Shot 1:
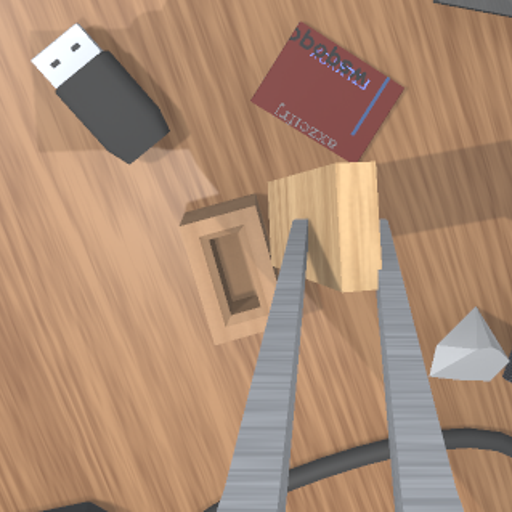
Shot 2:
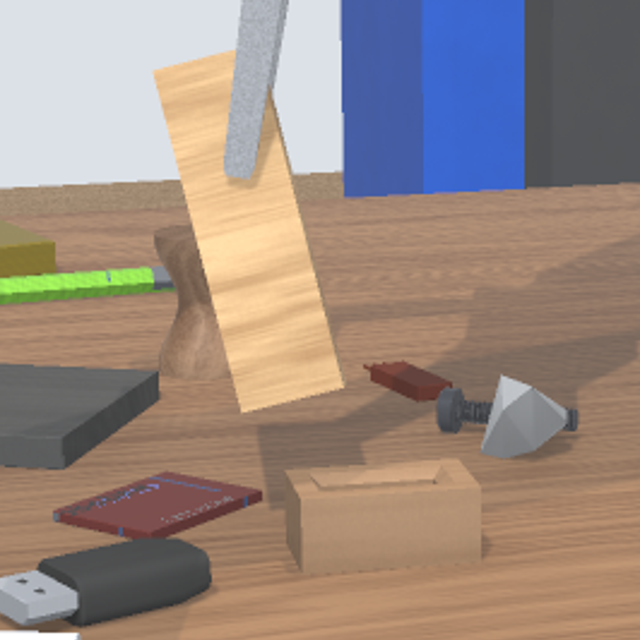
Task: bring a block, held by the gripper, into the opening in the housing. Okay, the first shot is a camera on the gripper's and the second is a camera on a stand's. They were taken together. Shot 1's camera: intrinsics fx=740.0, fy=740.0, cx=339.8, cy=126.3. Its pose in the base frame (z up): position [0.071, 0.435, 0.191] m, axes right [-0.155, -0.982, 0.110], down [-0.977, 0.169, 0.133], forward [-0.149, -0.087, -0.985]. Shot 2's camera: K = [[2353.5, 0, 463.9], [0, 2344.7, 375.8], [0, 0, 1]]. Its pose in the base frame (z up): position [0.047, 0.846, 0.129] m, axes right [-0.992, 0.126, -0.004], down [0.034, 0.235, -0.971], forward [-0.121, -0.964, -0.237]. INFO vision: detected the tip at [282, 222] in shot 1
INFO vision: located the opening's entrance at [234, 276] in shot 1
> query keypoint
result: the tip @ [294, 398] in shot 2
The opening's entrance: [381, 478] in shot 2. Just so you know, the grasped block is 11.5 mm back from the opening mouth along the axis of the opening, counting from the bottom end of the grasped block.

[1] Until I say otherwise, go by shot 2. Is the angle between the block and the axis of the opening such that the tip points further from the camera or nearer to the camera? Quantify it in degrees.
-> nearer, 10°
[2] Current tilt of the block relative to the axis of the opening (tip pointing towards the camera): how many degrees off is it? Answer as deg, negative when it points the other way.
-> 10
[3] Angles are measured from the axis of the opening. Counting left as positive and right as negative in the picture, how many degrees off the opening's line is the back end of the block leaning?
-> 13°
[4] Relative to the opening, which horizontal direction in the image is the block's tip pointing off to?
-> Right
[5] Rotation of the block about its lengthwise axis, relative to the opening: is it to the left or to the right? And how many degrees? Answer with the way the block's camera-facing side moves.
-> left, 14°
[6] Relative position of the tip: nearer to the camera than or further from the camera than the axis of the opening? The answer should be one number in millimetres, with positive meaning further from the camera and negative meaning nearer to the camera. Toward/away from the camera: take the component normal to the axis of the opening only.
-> 12.9
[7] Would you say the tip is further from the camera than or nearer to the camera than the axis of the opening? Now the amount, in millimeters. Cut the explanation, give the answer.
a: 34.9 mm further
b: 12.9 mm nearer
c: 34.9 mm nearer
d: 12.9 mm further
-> d
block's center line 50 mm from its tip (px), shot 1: [337, 225]
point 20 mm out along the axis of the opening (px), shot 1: [232, 306]
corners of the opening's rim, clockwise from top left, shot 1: [208, 242], [238, 233], [260, 309], [230, 318]
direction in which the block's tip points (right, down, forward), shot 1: [-0.25, 0.12, 0.96]
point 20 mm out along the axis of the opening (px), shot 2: [380, 367]
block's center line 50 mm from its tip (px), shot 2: [224, 127]
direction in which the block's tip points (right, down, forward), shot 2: [0.24, 0.97, 0.07]
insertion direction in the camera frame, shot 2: [0.00, 0.97, 0.24]
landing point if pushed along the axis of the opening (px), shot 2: [296, 460]
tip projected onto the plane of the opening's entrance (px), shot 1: [281, 210]
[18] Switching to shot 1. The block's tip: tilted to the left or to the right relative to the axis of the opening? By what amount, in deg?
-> left, 8°
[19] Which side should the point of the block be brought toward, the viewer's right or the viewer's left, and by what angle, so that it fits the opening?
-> The viewer's right, 8°
